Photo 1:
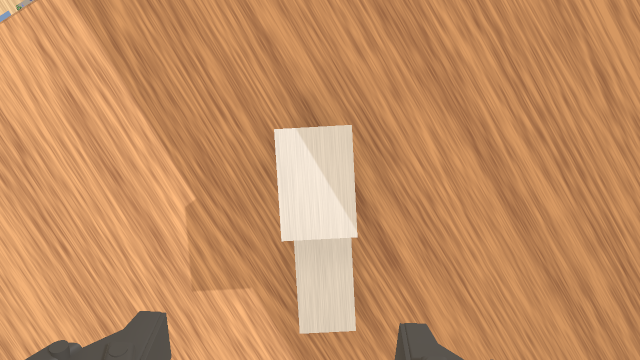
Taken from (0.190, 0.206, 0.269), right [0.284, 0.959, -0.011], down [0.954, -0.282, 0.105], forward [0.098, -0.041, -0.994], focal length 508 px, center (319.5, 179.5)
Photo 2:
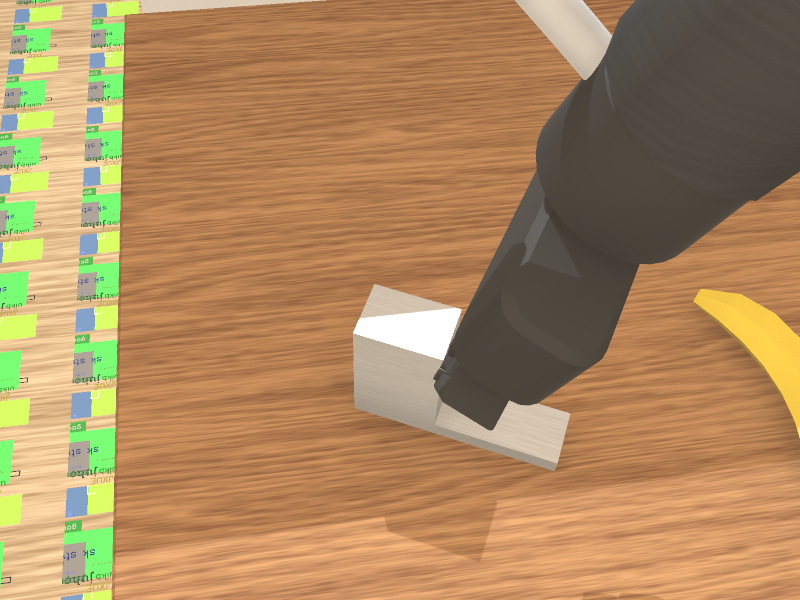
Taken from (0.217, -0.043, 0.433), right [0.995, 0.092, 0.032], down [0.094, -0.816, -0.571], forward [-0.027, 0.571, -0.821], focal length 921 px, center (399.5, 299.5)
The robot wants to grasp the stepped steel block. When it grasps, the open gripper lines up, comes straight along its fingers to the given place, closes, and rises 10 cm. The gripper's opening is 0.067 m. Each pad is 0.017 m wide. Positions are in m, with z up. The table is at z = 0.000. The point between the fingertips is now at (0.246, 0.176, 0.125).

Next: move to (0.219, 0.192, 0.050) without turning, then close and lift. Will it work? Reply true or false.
true

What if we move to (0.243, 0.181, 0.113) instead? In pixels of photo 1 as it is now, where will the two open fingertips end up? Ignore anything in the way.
(193, 307) and (404, 316)

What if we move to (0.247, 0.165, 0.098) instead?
(164, 315) and (355, 323)

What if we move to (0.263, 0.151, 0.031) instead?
(191, 302) and (329, 308)

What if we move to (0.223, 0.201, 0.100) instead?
(240, 220) and (437, 229)
